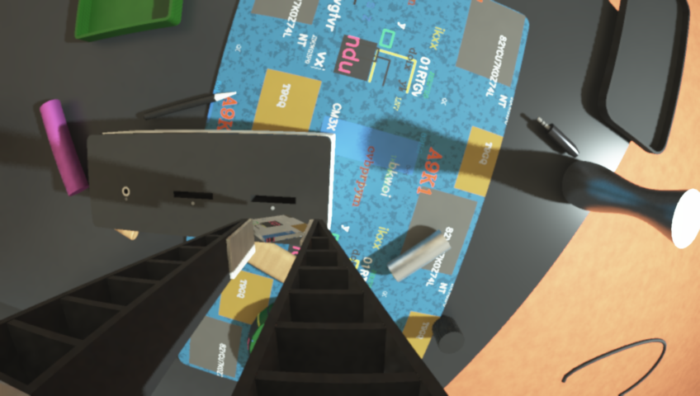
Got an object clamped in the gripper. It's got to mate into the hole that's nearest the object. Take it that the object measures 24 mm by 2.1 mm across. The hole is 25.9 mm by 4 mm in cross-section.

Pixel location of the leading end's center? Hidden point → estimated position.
[264, 219]

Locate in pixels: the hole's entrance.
[272, 199]

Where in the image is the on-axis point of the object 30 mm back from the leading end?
[290, 234]

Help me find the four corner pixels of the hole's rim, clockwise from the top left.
[250, 194], [296, 197], [295, 204], [250, 201]

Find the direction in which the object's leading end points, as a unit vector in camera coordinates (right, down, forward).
[-0.57, -0.16, 0.81]

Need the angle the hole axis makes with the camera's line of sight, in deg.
17°

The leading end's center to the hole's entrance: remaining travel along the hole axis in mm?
23 mm

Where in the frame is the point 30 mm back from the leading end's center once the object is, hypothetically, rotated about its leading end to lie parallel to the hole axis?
[249, 238]

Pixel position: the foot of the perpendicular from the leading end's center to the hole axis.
[263, 209]

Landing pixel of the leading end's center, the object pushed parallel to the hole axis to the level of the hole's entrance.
[273, 208]

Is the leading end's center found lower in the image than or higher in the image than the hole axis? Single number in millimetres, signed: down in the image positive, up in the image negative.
5

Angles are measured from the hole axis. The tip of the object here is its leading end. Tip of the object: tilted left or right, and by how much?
Left by 34°
